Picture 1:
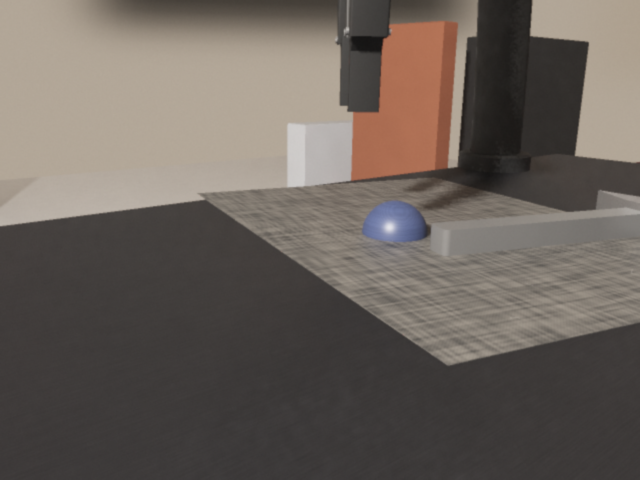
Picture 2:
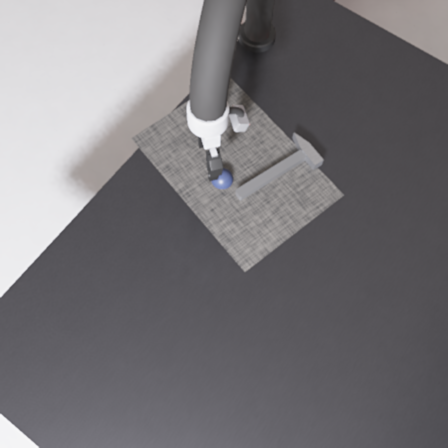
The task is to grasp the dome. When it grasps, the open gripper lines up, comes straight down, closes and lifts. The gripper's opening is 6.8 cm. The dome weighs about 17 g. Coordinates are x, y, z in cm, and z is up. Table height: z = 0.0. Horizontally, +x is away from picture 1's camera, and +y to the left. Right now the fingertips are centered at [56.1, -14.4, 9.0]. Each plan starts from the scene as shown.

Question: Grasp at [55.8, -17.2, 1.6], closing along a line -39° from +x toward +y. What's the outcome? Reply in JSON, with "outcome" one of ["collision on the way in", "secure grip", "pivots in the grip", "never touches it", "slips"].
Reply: {"outcome": "slips"}

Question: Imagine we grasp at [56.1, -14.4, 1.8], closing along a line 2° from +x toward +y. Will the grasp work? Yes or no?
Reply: No

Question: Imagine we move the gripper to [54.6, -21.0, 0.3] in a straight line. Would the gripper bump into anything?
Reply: Yes

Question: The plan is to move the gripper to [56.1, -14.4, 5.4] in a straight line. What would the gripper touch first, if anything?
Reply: Nothing

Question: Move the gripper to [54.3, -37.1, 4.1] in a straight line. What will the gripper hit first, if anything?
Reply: Nothing
